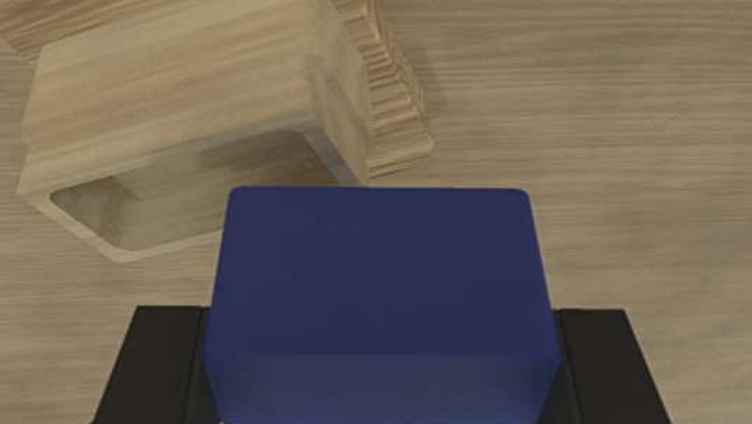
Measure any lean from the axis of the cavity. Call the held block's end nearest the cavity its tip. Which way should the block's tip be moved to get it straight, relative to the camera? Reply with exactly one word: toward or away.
toward
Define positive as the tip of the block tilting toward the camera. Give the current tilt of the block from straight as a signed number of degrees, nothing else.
-7
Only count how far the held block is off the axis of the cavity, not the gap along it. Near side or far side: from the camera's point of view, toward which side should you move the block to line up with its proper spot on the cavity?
Far side
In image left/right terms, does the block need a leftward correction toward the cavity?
Yes
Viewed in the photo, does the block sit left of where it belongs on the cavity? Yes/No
No
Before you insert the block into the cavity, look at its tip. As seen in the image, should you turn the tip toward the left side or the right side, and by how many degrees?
The left side, 5 degrees
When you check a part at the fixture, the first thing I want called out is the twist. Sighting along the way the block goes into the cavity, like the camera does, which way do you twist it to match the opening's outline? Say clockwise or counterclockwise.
counterclockwise
